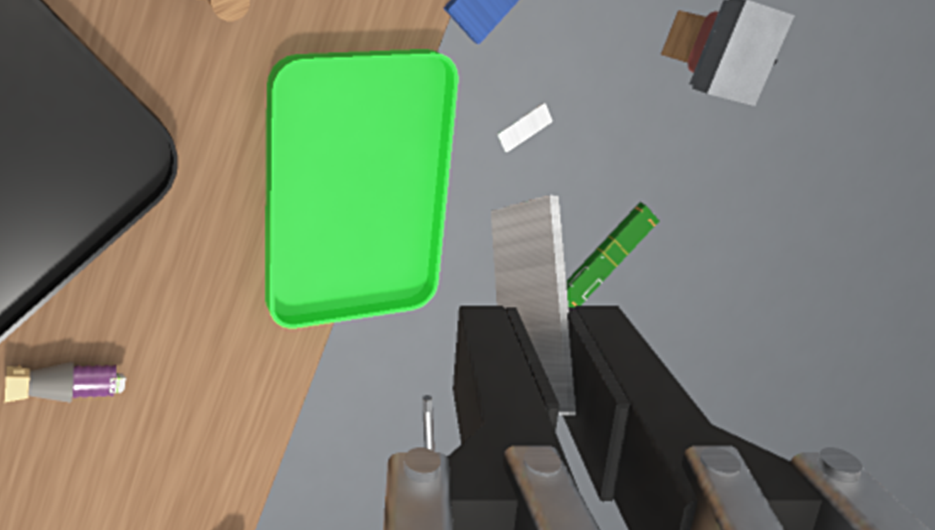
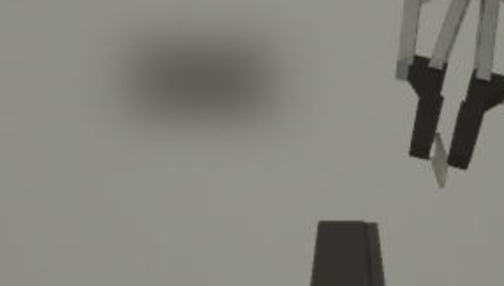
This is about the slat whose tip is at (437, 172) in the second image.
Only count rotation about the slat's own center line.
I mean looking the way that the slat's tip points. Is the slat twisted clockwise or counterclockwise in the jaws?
Clockwise

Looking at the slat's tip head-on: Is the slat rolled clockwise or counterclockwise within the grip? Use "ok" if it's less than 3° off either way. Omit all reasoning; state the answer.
Counterclockwise
